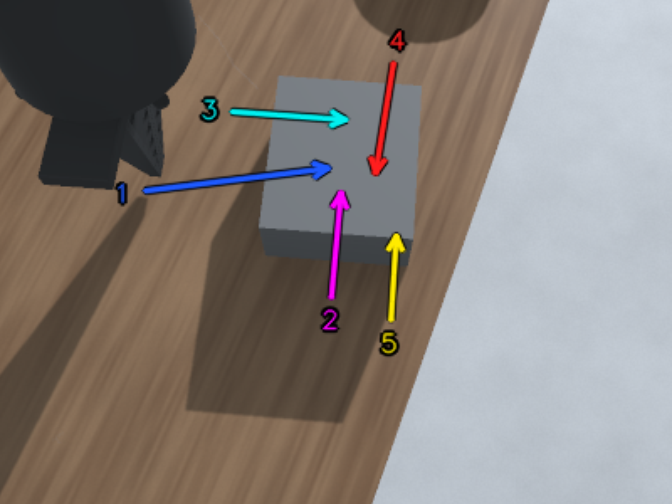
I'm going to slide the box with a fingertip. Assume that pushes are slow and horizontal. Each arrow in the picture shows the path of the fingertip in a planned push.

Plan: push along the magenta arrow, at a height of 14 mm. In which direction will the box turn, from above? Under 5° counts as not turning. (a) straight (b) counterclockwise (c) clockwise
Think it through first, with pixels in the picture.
The push goes from (331, 297) to (341, 193).
In the picture, it goes mostly up.
The center of mass is at (343, 171).
The push's line passes through the center of mass.
Pushing up, through the center of mass, slides it with almost no turn.
Answer: a
